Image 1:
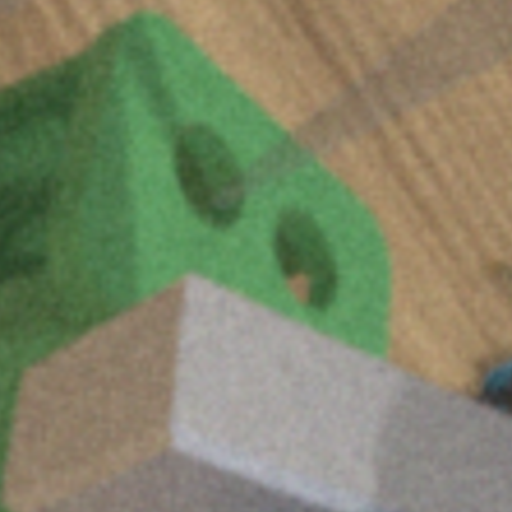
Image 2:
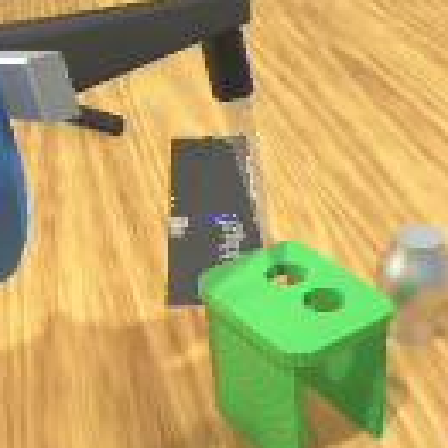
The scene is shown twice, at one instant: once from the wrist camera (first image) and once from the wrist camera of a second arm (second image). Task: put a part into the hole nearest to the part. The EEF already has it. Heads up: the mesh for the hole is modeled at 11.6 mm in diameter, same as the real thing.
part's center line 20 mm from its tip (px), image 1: [350, 114]
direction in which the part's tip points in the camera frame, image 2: [0.15, 0.88, 0.46]

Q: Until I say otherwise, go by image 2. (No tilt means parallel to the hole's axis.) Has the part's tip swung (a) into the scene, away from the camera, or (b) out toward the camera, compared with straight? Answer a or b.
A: b

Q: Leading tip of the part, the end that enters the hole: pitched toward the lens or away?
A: Toward the lens
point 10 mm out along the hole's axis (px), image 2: [284, 242]
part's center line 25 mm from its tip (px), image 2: [255, 187]

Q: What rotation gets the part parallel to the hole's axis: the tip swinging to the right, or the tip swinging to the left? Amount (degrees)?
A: 9° left

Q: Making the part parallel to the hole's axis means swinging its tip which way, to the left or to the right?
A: left

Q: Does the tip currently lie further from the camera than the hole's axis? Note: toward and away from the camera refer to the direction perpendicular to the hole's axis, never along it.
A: no

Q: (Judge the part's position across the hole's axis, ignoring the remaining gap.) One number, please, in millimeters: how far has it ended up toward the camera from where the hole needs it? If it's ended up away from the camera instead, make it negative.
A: +2.3 mm
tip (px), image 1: [218, 200]
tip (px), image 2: [275, 273]

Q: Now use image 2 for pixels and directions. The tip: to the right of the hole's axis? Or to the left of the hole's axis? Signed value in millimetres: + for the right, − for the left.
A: -3.0

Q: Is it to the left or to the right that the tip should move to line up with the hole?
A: right
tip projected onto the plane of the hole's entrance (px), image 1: [205, 205]
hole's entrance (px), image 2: [286, 273]
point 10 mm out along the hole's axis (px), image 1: [287, 143]
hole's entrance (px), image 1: [209, 174]
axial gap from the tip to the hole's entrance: 1.7 mm
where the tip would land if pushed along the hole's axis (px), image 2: [275, 278]
